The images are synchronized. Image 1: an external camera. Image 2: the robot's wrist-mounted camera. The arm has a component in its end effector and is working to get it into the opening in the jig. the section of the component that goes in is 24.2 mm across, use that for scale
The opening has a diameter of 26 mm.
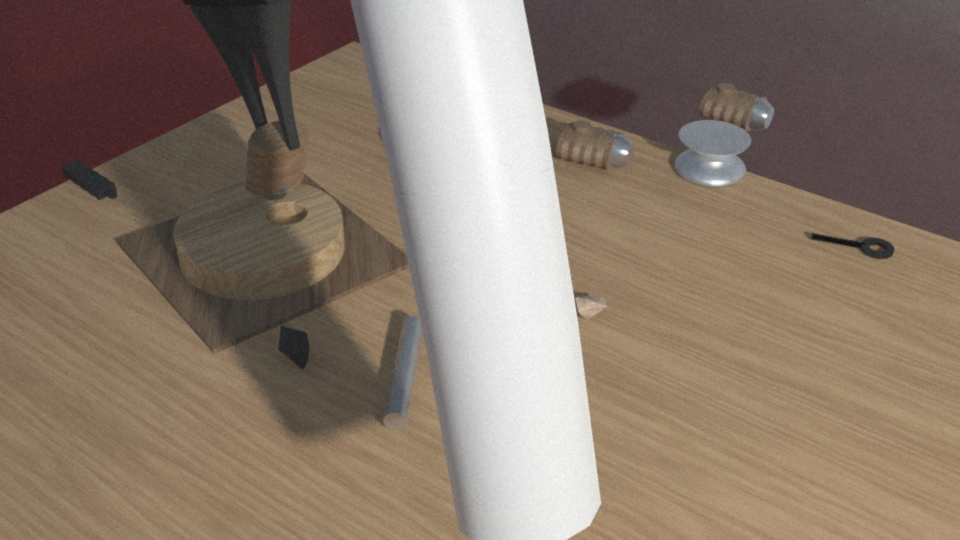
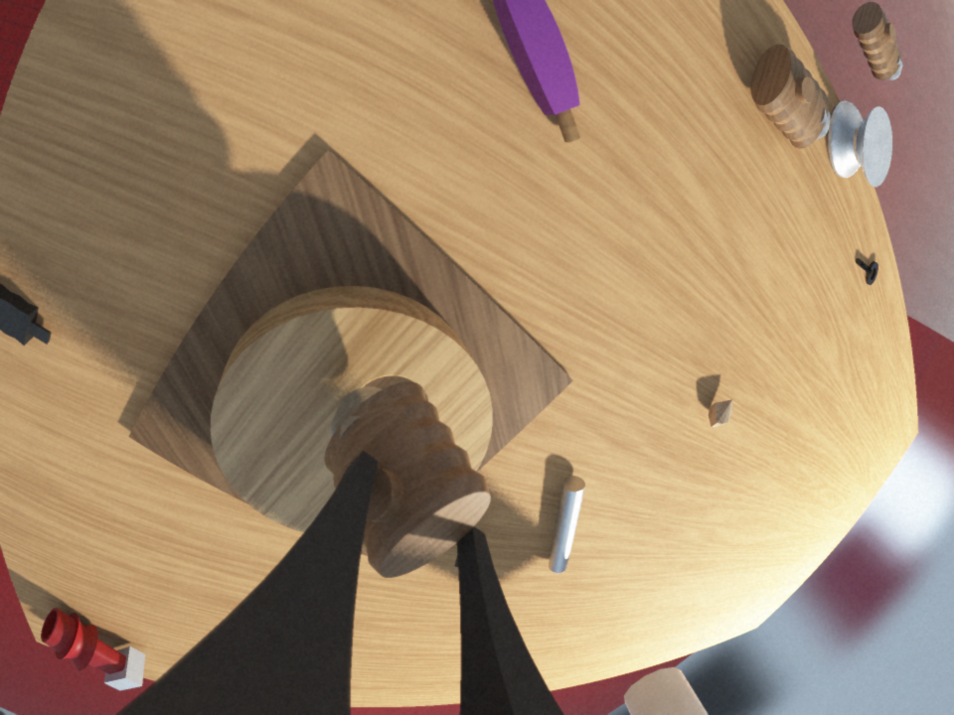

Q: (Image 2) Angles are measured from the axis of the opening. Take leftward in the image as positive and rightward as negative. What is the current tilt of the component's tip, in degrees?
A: 13°
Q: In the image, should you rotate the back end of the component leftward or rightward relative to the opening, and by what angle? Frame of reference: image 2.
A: Leftward, 13°
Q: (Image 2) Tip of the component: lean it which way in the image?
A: Right
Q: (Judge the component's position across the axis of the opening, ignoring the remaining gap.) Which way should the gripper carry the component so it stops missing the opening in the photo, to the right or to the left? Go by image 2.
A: It should carry it to the right.
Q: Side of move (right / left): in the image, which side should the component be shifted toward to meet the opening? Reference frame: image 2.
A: Right
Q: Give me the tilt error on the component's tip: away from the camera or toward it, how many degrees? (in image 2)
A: Toward the camera, 13°
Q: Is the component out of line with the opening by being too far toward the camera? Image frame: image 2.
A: Yes
